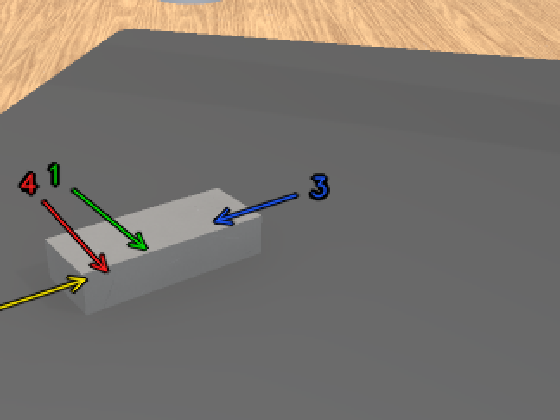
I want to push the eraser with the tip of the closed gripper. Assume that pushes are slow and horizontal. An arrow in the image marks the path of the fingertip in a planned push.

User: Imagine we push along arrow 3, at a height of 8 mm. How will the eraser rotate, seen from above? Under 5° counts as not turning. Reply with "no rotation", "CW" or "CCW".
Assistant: no rotation
